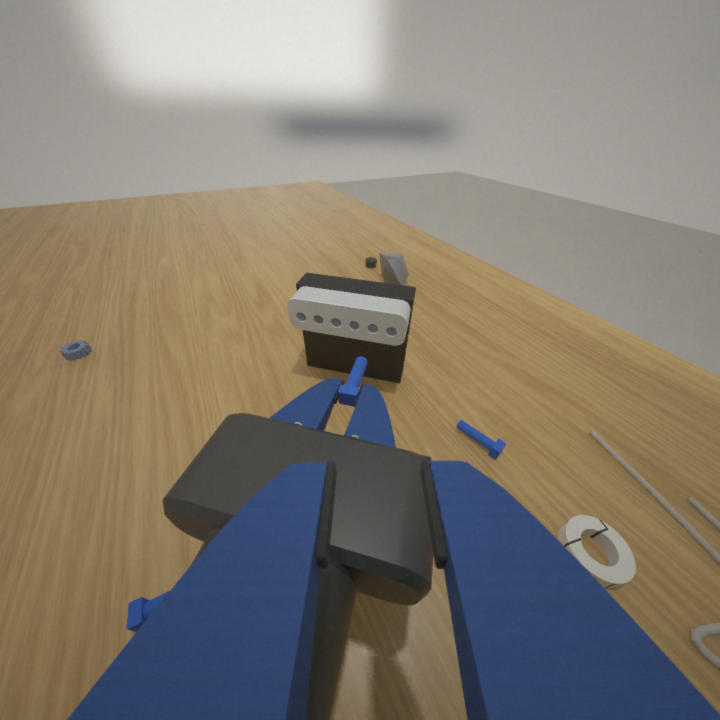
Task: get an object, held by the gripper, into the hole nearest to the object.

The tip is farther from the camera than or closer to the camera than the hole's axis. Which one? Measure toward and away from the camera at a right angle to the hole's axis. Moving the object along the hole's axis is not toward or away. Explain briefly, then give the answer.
Tip at (362, 360), hole at (372, 328)
Gap along the axis ≈ 39.1 mm
Pushed straight in, it lands at (372, 333)
Its miss has a component of 3.8 px farther from the camera
Scale that way ≈ 0.87 px/mm
Offset = 3.8 / 0.87 = 4.4 mm
Final answer: Farther
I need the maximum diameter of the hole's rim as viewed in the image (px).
11 px
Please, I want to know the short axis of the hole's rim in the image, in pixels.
9 px
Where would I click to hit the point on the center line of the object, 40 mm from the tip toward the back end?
(348, 395)
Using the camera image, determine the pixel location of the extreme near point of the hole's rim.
(374, 324)
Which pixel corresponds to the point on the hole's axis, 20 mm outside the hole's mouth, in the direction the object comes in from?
(367, 342)
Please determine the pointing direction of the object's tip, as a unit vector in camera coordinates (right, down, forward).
[0.25, -0.64, 0.73]
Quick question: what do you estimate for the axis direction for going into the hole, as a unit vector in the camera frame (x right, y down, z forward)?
[0.25, -0.64, 0.73]
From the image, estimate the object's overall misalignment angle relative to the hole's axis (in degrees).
0 degrees
